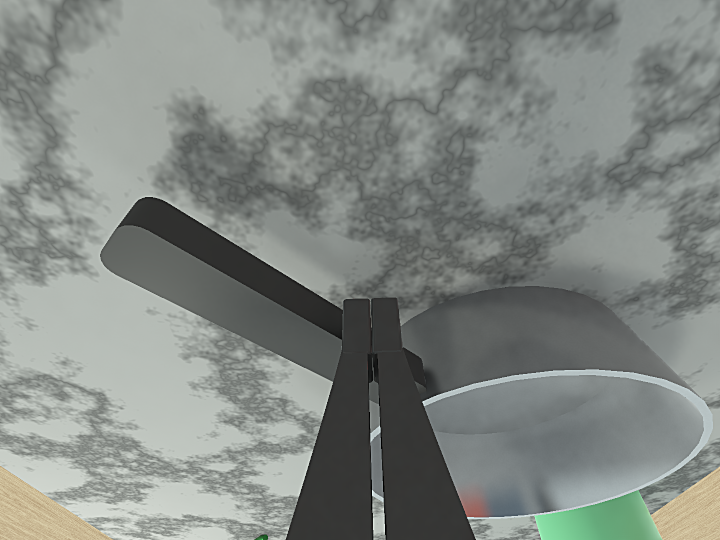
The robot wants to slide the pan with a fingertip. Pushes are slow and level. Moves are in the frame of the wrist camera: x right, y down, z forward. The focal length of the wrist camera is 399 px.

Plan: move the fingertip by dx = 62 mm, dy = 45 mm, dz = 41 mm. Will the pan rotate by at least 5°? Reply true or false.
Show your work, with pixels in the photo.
The push goes from (370, 313) to (506, 404).
In the photo, it goes mostly right.
The center of mass is at (493, 397). Projected to the push's height, it's at (507, 443).
The push's line passes above the center of mass.
Pushing right, above the center of mass, turns it clockwise.
Answer: true
